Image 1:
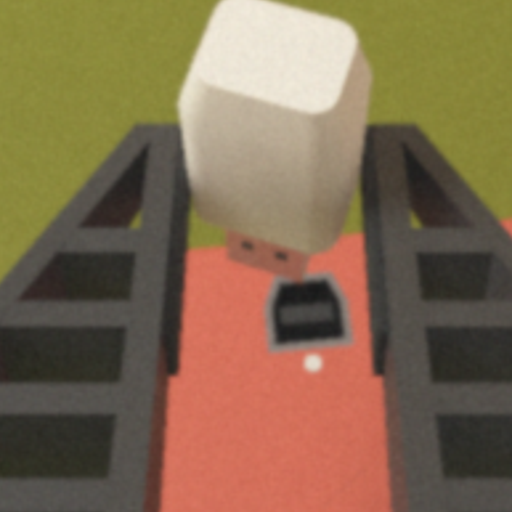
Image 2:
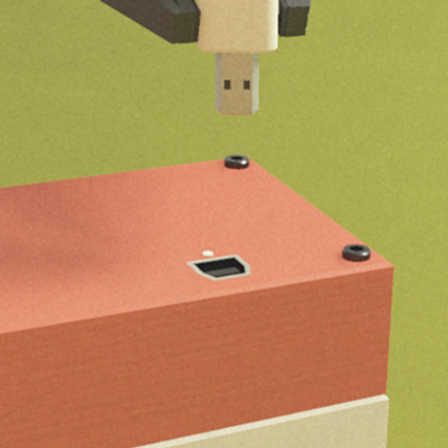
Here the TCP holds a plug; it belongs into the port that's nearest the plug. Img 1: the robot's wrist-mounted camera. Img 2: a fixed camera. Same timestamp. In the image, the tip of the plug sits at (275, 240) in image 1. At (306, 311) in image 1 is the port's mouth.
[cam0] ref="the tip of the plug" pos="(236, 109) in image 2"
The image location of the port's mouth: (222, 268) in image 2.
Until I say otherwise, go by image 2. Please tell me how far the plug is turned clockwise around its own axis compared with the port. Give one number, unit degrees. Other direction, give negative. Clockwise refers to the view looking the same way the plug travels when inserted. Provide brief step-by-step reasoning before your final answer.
Across its tip, its midline runs from (215, 109) to (258, 109)
Matched to the port, that would run from (216, 111) to (256, 107)
So it's rolled about 24° clockwise
=> +24

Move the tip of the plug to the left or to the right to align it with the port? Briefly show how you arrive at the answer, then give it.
Tip at (236, 109), port at (222, 268)
Gap along the axis ≈ 30.0 mm
Pushed straight in, it lands at (234, 258)
Its miss has a component of 12.1 px to the right
Scale that way ≈ 5.22 px/mm
Offset = 12.1 / 5.22 = 2.3 mm
=> left

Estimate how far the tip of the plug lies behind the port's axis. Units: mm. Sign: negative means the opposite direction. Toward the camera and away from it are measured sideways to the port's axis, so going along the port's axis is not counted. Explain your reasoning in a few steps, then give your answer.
Image 2: tip at (236, 109), port at (222, 268)
Image 1: tip at (275, 240), port at (306, 311)
Let g be the gap along the axis, d the offset away from image 2's camera, and s the offset to the right in image 2
s ≈ 2.3 mm
In image 2 it looks 29.5 mm out along the axis: 0.92 g + 0.4 d = 29.5
In image 1 it looks 7.0 mm out along the axis: 0.36 g - 0.9 d + 0.25 s = 7.0
Solving: g = 30.0 mm, d = 4.8 mm
=> +4.8
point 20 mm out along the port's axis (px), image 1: (309, 246)
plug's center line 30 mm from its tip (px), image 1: (275, 97)
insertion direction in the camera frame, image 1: [0.00, 0.52, 0.85]
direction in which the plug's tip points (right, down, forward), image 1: [0.00, 0.50, 0.86]
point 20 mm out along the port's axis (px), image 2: (223, 168)
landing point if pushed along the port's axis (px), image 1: (276, 340)
